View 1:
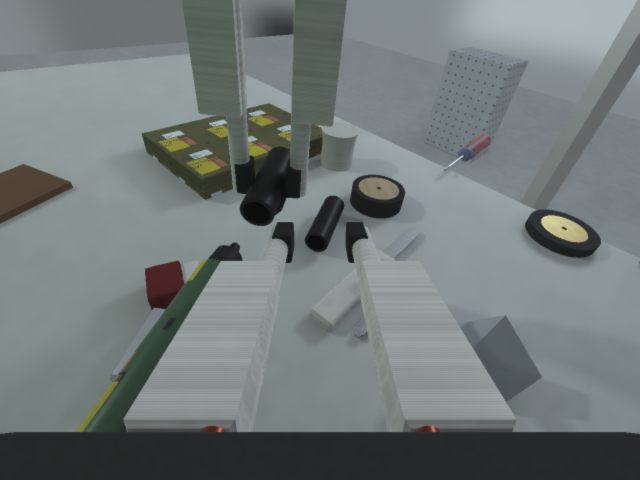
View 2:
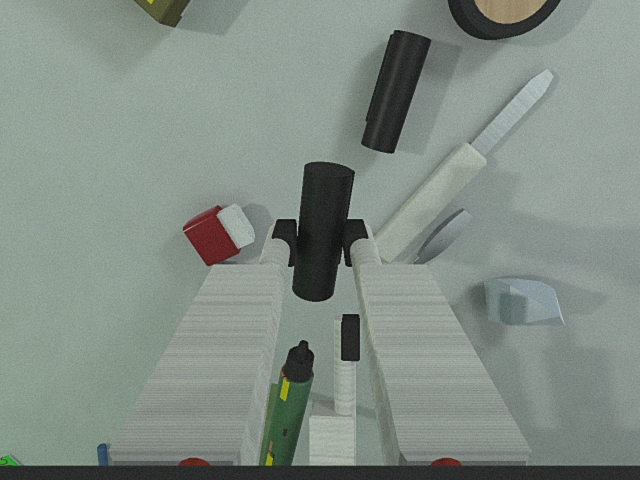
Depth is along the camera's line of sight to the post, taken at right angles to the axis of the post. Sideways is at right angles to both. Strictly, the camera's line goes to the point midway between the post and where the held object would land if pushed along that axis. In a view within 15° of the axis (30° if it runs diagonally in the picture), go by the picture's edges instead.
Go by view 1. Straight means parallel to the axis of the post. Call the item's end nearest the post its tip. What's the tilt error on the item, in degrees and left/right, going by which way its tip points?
5.6° right

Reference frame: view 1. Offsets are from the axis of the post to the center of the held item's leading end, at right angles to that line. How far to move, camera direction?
2 mm toward the camera.
